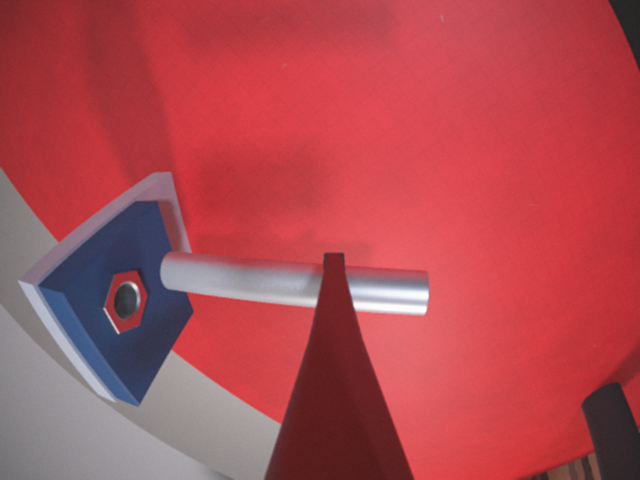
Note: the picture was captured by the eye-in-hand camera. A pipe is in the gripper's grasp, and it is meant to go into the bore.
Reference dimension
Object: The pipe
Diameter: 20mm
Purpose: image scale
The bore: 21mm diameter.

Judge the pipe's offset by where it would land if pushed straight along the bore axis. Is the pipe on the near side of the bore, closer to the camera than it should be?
Yes
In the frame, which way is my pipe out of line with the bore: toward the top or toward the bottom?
top
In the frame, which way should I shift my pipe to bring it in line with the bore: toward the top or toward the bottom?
bottom
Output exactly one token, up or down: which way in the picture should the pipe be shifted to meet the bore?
down
